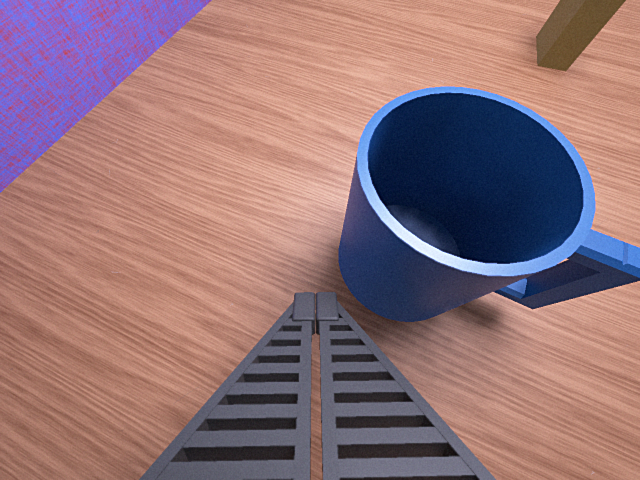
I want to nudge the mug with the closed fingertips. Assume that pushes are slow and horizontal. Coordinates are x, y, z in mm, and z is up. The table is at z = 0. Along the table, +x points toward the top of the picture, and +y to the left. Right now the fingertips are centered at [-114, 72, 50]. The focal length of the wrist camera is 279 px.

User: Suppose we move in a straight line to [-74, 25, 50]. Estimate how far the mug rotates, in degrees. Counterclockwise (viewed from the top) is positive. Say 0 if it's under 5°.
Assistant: -13

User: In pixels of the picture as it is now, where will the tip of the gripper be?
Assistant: [419, 213]

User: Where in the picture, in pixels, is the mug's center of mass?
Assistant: [433, 235]

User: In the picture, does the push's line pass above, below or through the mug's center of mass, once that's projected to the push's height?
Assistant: Above it

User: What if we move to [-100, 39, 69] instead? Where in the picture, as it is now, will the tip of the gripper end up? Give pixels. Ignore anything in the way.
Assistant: [409, 250]

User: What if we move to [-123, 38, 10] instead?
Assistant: [381, 335]

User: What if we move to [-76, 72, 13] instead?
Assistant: [315, 247]
